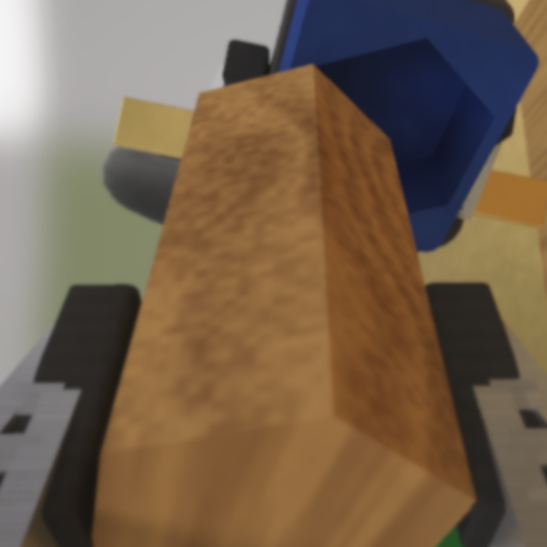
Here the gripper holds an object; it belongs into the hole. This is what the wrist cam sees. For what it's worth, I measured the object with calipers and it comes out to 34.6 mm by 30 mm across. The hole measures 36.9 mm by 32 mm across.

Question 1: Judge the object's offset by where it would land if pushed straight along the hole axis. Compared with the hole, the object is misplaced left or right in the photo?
Left
